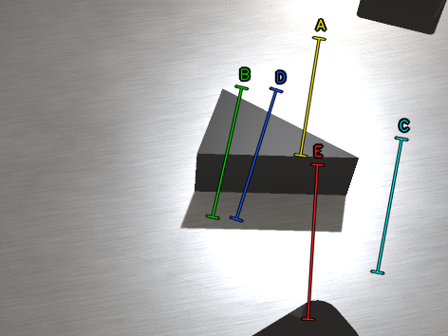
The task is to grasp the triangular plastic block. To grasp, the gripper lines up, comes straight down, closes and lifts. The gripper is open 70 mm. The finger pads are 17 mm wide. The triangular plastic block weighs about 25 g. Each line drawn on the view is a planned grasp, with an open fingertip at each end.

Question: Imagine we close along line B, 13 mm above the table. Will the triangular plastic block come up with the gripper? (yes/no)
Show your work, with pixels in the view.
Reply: Open fingertips: (212, 217) and (241, 87)
Way in: clear.
The fingers overlap it by 12 mm from their tips.
Width at the pads: 35 mm
Once gripped, the pads press on it about 5° from head-on.
Weight: about 25 g
Center of mass: (255, 152), 13 mm horizontally from the middle of where it's gripped
The pads can hold that.
Answer: yes
